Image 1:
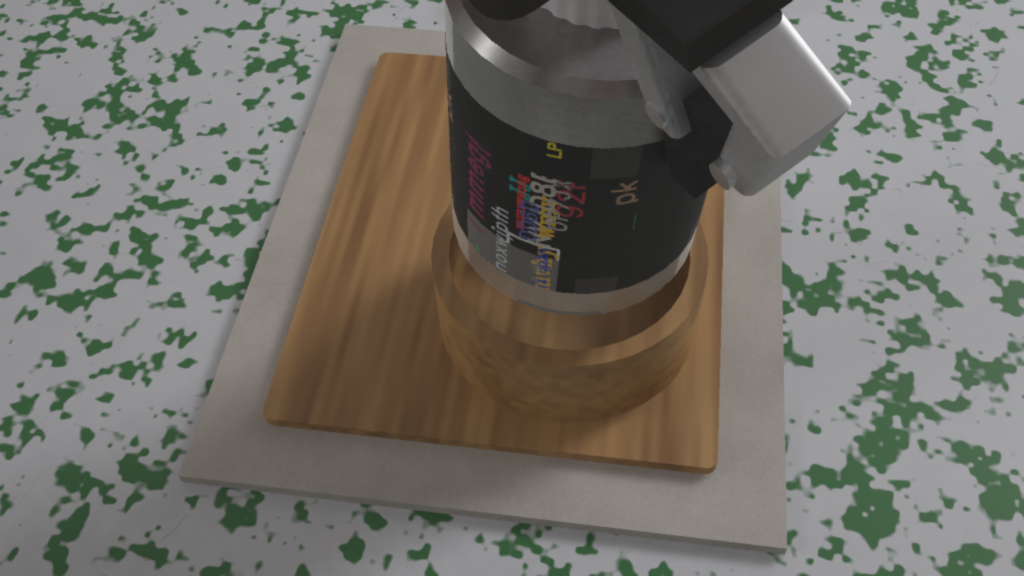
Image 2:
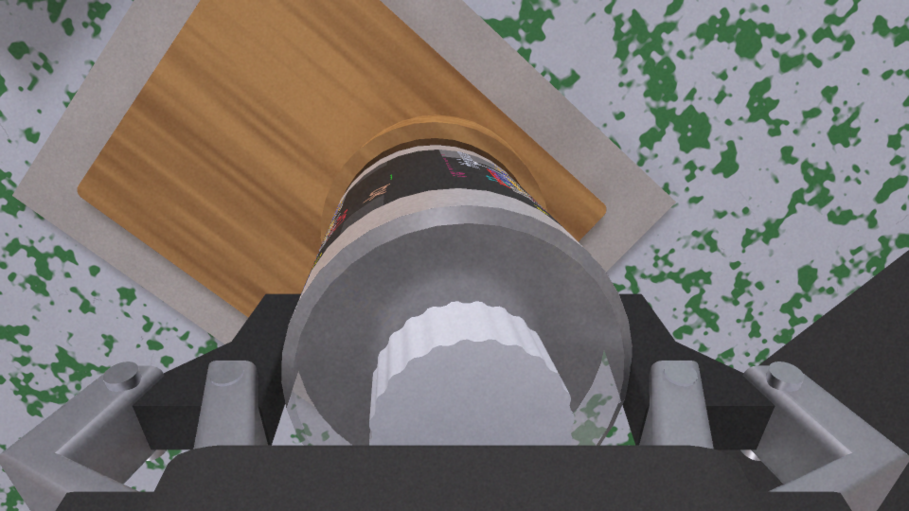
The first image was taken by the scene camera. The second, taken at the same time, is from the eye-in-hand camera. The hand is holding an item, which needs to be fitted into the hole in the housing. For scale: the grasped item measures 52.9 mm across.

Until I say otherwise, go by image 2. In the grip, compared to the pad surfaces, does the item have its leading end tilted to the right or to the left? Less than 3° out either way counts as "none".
left
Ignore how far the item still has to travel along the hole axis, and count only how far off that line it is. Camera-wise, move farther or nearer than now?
Farther
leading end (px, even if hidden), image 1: (573, 217)
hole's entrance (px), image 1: (569, 250)
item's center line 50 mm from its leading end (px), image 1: (592, 51)
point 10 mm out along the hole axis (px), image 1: (569, 221)
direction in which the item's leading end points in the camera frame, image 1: [-0.02, 0.55, 0.84]
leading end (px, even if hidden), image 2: (434, 248)
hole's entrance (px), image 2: (435, 239)
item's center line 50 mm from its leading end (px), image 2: (451, 331)
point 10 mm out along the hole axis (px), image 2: (434, 250)
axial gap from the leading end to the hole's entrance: 0.0108 m
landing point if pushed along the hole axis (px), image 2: (435, 236)
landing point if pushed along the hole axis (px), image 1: (572, 248)
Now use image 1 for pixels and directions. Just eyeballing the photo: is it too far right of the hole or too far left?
It's too far right.
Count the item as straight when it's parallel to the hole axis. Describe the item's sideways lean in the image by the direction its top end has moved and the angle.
Right, 3°
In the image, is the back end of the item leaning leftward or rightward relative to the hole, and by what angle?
Rightward, 3°
